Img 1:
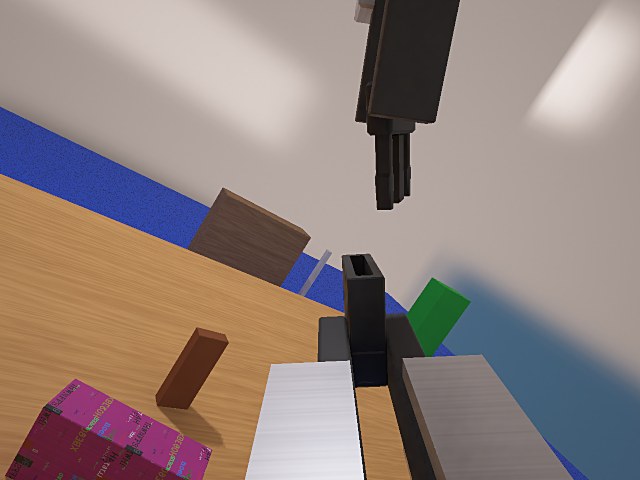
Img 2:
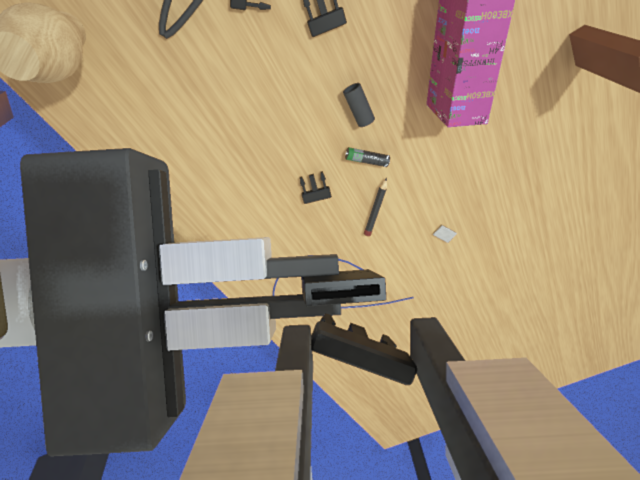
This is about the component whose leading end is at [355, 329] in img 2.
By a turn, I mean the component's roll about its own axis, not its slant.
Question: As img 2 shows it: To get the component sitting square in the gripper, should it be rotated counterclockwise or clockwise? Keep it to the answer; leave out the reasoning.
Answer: counterclockwise
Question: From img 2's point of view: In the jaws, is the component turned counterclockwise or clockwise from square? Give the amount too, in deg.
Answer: clockwise, 23°
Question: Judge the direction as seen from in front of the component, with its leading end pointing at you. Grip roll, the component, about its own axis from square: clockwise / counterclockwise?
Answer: counterclockwise
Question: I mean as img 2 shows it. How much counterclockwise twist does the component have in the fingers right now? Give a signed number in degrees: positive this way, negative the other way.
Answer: -23
